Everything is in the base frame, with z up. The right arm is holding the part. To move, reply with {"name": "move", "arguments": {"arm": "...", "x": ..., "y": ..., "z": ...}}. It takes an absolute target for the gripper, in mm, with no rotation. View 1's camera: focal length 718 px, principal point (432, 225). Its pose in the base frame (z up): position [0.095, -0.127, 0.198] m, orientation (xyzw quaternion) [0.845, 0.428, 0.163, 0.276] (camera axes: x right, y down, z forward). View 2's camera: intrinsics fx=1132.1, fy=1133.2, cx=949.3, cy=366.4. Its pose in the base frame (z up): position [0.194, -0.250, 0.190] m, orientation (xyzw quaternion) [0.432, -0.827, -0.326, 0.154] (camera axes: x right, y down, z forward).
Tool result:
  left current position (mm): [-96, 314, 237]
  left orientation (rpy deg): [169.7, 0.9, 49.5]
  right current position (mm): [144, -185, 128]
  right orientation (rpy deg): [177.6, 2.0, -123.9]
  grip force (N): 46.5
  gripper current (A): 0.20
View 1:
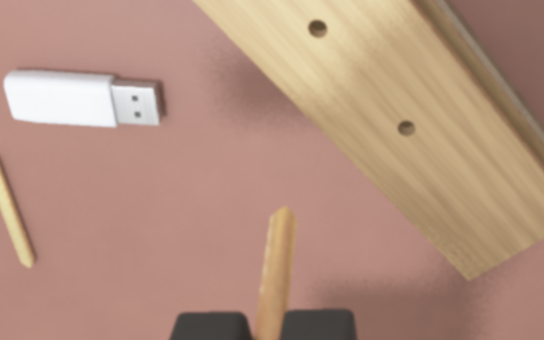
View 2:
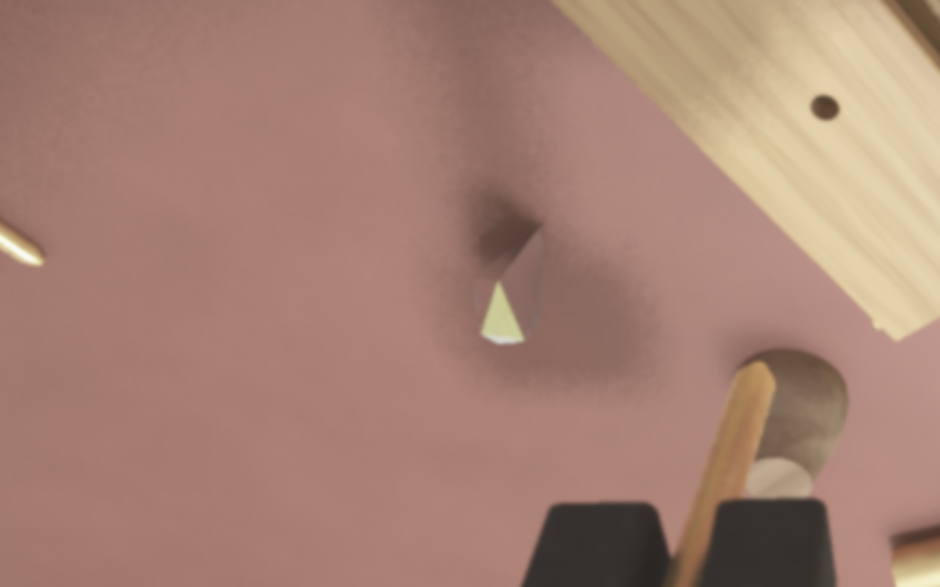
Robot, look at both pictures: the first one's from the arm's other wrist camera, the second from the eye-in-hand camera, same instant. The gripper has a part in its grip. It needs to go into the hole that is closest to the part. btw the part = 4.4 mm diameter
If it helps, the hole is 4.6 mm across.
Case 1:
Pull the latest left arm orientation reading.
[169.7, 0.9, 49.5]
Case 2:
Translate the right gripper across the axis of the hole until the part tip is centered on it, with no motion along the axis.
{"name": "move", "arguments": {"arm": "right", "x": 140, "y": -182, "z": 128}}
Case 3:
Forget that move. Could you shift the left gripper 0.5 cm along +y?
{"name": "move", "arguments": {"arm": "left", "x": -96, "y": 319, "z": 237}}
